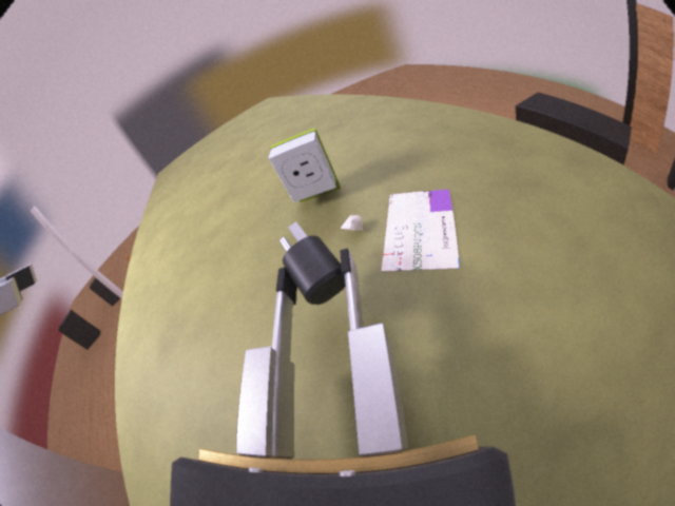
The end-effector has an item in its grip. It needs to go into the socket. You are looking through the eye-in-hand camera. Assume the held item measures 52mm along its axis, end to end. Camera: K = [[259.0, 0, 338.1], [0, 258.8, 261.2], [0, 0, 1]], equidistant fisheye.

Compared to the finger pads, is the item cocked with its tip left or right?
left

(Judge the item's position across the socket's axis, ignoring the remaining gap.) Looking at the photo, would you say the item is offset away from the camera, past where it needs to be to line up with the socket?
Yes

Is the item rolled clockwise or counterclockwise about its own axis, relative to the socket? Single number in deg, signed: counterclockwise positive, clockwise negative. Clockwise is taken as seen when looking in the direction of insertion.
0

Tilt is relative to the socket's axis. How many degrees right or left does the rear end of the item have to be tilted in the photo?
29° left.

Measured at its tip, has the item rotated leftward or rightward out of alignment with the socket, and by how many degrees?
Leftward, 29°
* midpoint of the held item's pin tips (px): (289, 234)
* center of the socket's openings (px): (302, 171)
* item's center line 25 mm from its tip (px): (307, 259)
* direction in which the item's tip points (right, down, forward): [-0.54, -0.66, 0.52]
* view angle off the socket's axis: 28°
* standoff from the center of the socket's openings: 82.4 mm
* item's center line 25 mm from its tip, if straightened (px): (287, 262)
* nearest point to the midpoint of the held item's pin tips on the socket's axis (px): (296, 229)
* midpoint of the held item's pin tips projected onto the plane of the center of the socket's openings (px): (296, 175)
